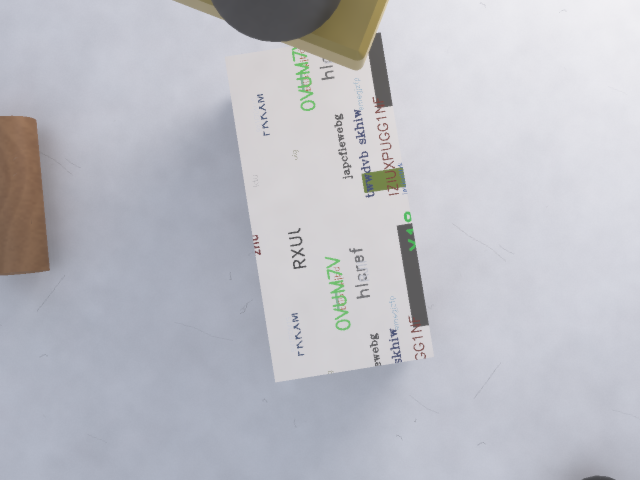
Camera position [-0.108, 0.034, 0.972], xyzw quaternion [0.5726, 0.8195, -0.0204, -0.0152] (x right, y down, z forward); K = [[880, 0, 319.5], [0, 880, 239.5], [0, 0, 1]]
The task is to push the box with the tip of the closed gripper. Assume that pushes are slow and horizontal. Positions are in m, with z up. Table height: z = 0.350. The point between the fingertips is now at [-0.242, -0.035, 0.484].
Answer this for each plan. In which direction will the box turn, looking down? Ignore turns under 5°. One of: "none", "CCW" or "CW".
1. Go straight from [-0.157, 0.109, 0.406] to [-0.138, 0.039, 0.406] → CW
